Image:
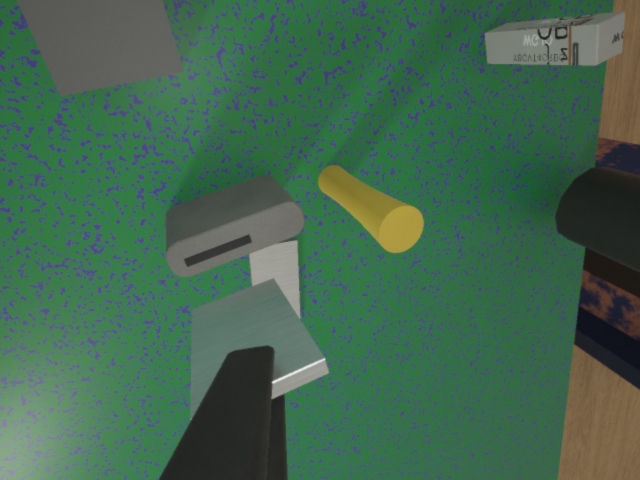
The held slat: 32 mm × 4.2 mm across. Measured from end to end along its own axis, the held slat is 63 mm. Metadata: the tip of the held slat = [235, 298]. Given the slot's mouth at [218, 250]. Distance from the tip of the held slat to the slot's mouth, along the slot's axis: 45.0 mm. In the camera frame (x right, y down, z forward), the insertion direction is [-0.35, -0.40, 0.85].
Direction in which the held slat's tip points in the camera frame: [-0.30, -0.21, 0.93]
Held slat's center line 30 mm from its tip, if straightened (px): [250, 348]
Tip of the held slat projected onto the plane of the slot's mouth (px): [220, 248]
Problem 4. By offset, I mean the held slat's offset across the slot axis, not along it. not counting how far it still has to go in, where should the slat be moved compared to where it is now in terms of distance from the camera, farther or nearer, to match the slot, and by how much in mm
farther, 0.9 mm
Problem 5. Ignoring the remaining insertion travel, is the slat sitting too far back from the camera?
No.
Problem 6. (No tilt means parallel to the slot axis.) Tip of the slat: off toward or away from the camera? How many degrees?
Away, 12°
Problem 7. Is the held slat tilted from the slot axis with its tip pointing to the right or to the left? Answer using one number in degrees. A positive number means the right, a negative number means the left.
0
